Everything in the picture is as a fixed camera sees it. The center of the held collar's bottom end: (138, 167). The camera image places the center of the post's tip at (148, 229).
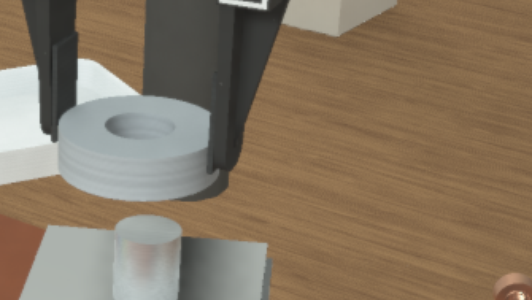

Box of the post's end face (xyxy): [115, 214, 181, 244]
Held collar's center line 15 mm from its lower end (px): (139, 125)
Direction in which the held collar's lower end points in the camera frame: [0.01, 0.88, 0.48]
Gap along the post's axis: 21.3 mm
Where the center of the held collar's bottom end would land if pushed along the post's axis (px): (135, 225)
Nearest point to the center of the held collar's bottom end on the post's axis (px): (151, 171)
